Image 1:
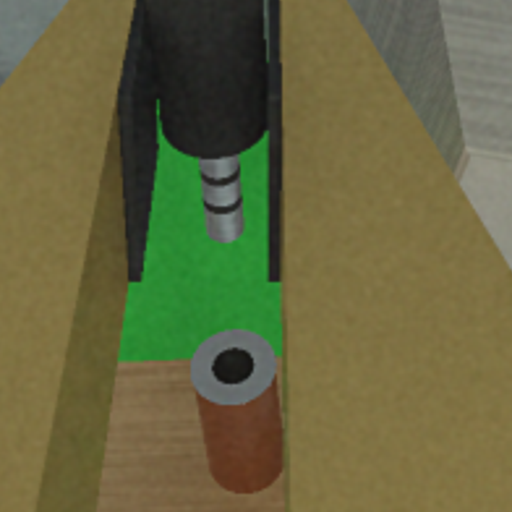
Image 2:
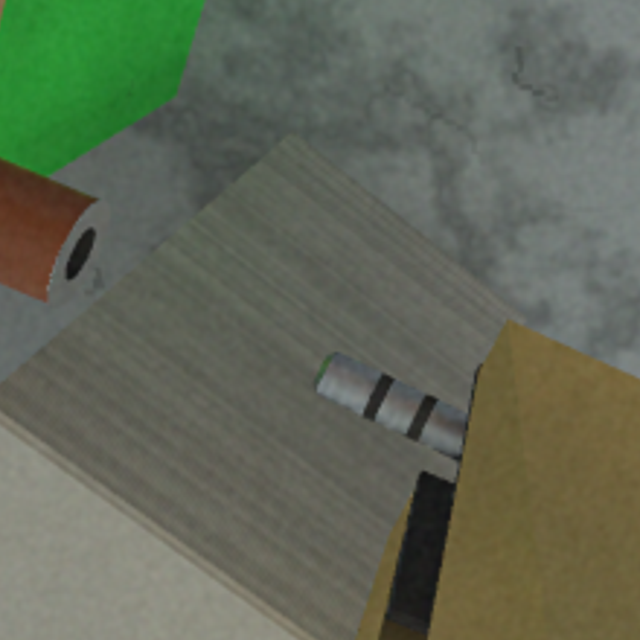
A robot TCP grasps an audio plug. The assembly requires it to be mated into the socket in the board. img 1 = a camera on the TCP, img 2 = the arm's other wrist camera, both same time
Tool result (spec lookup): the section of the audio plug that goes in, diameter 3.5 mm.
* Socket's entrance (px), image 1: [233, 366]
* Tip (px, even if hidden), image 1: [225, 231]
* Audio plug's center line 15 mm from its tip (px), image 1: [214, 110]
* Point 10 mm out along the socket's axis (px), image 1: [223, 299]
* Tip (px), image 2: [320, 369]
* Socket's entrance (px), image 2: [79, 253]
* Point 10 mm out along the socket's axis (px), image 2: [209, 308]
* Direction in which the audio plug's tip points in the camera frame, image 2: [-0.90, -0.44, -0.05]
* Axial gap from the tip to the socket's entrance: 19.1 mm
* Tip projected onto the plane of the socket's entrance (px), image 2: [76, 266]
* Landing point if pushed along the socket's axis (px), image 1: [244, 365]

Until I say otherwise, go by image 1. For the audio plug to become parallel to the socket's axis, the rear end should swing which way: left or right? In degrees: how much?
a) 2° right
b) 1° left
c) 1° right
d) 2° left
d

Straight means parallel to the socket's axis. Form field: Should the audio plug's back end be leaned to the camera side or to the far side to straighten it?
The back end should be leaned 2° to the far side.
